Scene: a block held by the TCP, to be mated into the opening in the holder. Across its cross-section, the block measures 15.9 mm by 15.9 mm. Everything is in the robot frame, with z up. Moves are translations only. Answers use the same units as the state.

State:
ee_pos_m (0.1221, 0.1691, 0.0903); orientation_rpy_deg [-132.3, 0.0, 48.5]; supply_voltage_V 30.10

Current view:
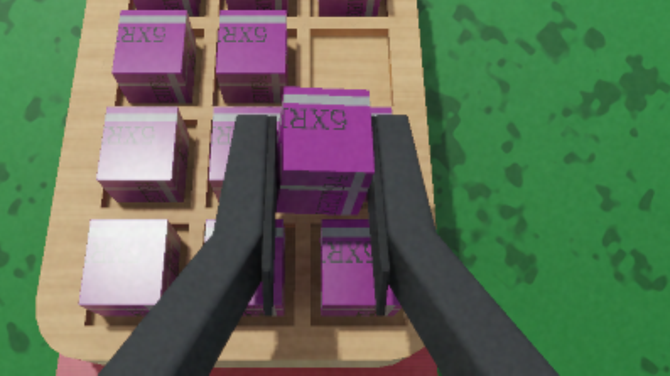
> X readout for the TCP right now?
0.1221
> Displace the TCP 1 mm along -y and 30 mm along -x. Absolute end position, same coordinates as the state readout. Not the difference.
(0.0921, 0.1681, 0.0903)
